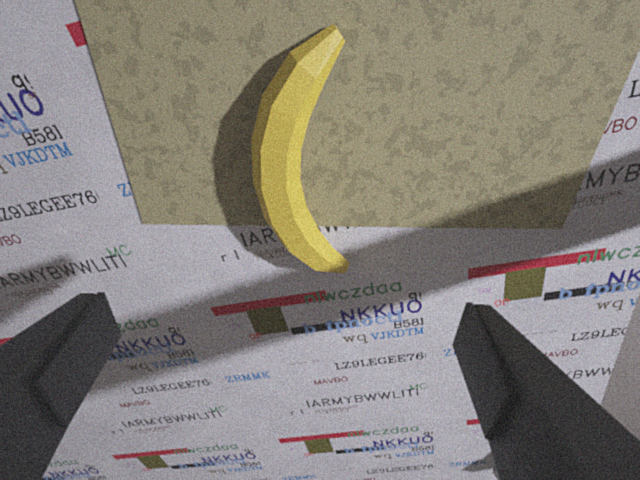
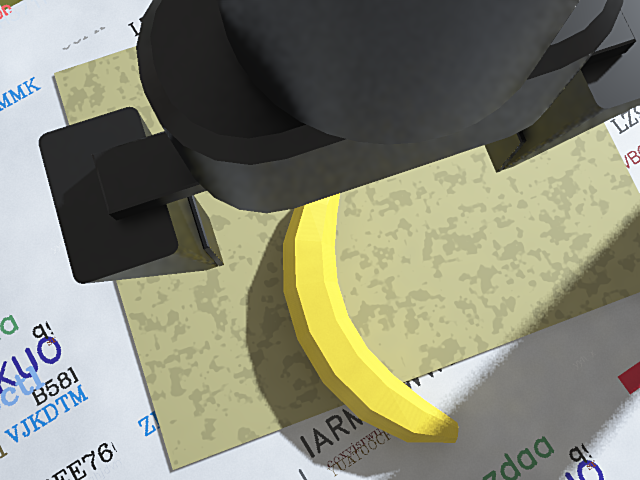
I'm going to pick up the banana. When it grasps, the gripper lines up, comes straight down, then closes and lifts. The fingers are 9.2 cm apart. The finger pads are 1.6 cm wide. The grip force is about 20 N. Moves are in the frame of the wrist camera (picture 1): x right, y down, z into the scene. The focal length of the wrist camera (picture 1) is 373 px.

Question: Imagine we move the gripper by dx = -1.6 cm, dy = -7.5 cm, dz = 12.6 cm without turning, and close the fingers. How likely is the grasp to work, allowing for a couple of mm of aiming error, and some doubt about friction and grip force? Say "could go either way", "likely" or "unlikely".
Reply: likely
